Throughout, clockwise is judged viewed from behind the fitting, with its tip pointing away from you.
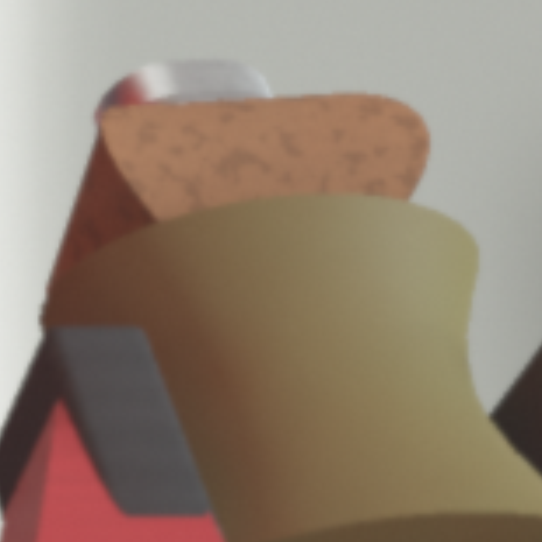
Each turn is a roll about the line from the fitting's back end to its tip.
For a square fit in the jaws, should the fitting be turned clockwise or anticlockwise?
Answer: Clockwise
